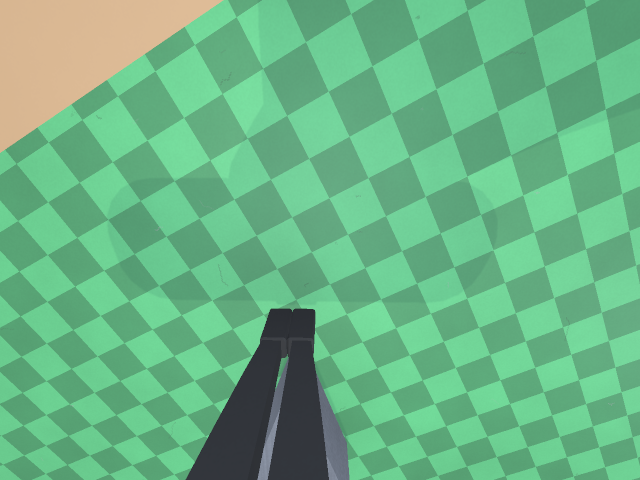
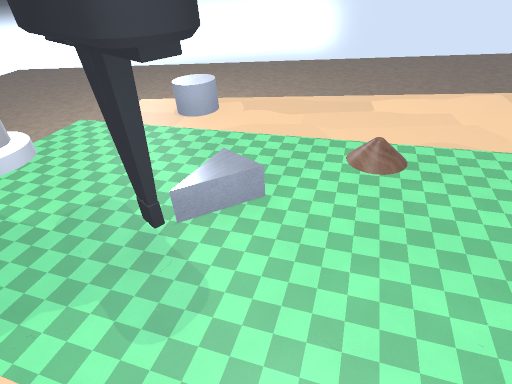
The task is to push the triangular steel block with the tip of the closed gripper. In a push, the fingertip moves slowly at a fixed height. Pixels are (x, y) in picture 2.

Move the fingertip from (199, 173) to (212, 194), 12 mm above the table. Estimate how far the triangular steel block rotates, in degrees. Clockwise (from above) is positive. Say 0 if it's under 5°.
-33
